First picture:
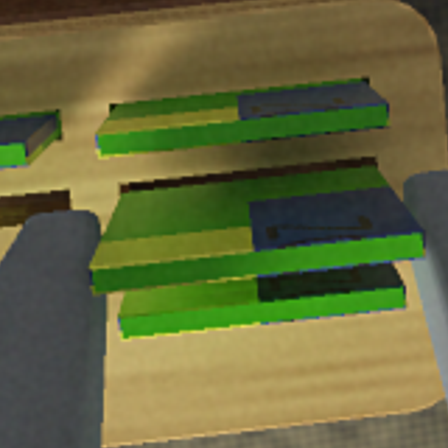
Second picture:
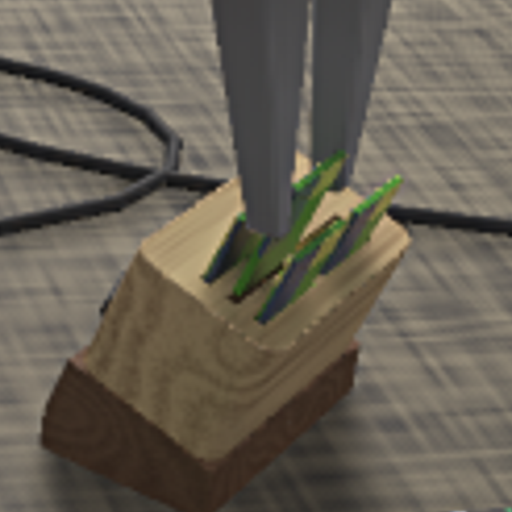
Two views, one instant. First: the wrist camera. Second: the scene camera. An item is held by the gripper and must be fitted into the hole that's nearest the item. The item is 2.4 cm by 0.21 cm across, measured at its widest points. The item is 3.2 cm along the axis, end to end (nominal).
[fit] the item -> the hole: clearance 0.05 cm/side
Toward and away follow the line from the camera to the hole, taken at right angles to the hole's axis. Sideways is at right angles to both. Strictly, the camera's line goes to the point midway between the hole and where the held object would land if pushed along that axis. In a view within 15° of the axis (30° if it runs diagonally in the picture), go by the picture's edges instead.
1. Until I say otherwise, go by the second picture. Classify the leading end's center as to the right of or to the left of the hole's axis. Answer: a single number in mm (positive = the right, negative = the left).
-0.1
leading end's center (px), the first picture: (250, 190)
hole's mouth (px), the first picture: (249, 185)
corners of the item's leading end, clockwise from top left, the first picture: (121, 192), (375, 165), (377, 187), (124, 214)
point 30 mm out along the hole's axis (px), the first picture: (256, 249)
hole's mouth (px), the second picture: (257, 281)
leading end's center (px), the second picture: (261, 273)
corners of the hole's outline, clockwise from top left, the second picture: (225, 297), (278, 257), (288, 265), (236, 305)
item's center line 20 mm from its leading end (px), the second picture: (297, 209)
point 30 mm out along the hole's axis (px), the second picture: (312, 184)
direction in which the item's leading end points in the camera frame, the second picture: [-0.32, 0.73, 0.61]
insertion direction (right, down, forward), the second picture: [-0.32, 0.73, 0.61]
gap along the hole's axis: 2.3 mm
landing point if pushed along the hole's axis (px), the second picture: (257, 281)
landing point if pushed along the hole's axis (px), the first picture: (249, 186)

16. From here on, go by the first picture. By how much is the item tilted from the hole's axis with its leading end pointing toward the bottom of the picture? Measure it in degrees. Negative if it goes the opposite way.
0
